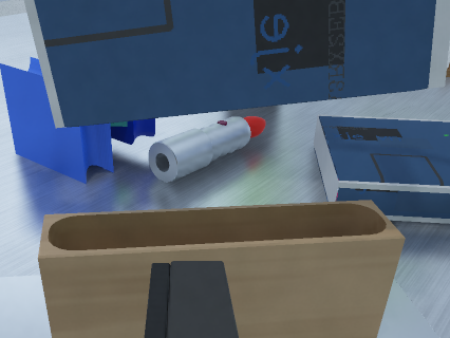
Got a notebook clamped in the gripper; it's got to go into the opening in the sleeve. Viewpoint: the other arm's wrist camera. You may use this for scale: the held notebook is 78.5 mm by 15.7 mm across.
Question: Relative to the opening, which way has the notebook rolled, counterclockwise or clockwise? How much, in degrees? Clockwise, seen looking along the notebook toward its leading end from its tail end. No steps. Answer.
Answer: clockwise, 13.7°
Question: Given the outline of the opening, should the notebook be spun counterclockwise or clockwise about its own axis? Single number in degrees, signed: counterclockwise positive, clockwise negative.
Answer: 13.7
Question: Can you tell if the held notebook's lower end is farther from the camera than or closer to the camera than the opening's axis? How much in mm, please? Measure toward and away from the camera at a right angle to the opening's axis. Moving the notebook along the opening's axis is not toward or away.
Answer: farther, 4 mm
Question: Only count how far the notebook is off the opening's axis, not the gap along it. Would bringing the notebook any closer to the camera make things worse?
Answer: No
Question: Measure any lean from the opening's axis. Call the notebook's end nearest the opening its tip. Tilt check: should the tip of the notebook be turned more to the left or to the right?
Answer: left
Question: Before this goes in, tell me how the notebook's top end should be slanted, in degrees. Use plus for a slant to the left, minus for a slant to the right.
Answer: -8.7°
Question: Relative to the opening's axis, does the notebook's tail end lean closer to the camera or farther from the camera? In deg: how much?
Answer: farther, 5.3°
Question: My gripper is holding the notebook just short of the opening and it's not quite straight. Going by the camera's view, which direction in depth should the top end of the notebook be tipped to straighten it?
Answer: Toward the camera
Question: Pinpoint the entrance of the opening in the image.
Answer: (221, 225)
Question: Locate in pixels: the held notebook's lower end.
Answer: (238, 101)
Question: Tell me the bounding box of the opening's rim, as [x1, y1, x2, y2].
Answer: [49, 203, 384, 250]
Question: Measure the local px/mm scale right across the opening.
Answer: 4.3
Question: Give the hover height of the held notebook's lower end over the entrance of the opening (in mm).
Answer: 27 mm
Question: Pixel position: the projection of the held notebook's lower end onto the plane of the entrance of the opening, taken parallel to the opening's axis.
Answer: (231, 217)
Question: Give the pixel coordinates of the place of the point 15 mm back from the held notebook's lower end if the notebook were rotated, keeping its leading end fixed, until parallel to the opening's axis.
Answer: (244, 21)
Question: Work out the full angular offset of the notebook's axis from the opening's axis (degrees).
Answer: 10.2°
